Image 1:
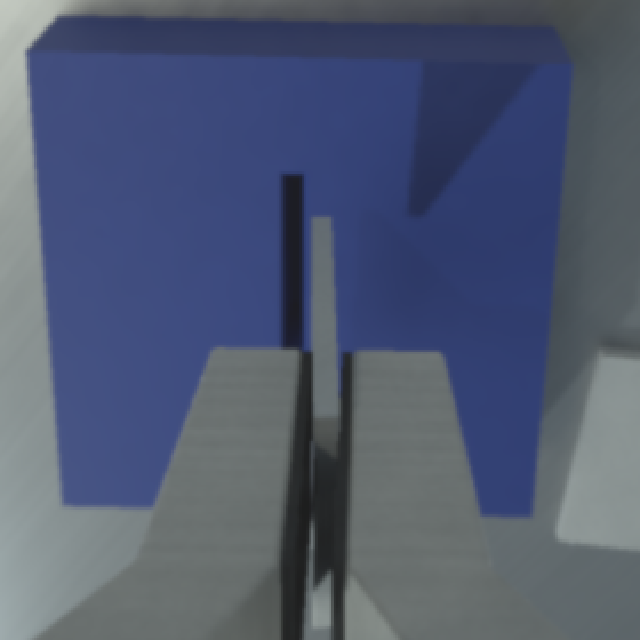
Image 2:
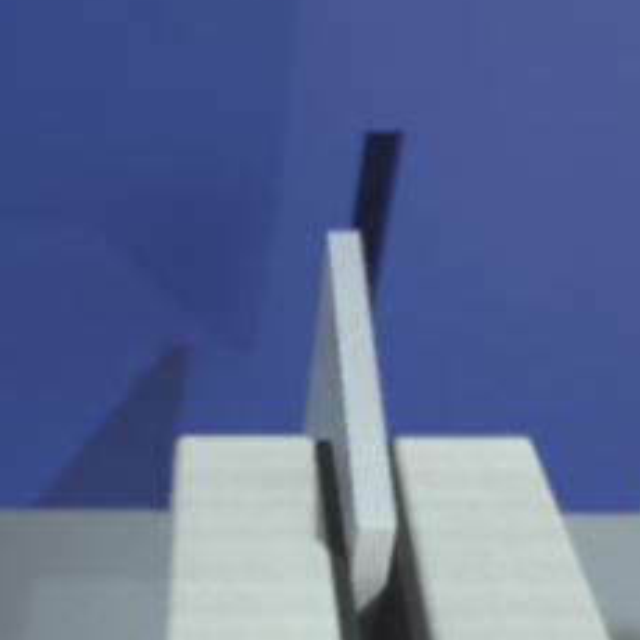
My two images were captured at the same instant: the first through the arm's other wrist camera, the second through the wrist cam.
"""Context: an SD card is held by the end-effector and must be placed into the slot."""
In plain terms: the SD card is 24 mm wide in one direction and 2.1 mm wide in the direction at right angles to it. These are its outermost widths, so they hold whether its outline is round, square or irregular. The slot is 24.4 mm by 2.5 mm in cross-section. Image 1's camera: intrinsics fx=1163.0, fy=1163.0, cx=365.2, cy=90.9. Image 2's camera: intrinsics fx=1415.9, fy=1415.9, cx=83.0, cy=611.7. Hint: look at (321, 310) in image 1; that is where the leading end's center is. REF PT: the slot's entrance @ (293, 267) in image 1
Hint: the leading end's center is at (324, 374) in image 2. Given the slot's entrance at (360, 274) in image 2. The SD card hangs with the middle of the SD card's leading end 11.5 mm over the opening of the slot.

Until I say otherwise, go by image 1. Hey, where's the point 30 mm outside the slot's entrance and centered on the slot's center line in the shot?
(273, 419)

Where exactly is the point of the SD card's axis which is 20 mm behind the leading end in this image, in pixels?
(323, 432)

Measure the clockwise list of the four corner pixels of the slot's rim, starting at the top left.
(282, 175), (304, 175), (303, 355), (282, 354)

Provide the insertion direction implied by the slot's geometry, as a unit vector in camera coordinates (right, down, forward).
[0.01, -0.34, 0.94]

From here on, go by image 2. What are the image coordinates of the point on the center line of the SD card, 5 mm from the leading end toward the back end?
(327, 413)

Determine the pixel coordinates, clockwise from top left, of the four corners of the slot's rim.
(365, 135), (399, 135), (355, 392), (326, 392)

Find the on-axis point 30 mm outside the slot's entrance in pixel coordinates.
(410, 536)

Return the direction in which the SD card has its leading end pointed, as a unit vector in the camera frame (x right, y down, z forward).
[0.08, -0.69, 0.72]

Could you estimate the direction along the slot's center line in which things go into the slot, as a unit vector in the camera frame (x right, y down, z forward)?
[0.02, -0.74, 0.67]

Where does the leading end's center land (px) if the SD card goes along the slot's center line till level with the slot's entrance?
(311, 285)

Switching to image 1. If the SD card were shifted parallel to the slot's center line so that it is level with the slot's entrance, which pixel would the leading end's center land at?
(325, 260)

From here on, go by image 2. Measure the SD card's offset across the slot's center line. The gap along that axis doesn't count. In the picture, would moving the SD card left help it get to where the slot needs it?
No

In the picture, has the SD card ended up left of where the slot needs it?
Yes

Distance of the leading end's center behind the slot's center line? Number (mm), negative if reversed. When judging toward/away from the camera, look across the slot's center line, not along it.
0.1

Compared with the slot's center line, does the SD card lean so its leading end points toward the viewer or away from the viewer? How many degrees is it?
away, 5°

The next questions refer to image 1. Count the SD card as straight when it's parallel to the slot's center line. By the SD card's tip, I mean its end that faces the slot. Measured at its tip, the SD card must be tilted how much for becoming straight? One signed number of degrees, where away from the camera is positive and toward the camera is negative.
+4°

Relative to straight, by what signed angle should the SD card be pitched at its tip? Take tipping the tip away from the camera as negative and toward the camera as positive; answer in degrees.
-4°

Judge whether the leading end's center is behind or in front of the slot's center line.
in front

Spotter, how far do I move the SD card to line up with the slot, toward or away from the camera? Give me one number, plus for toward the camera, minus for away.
-1.5 mm

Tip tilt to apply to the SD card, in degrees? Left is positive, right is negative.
-4°

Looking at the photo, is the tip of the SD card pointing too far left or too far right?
It's pointing too far left.
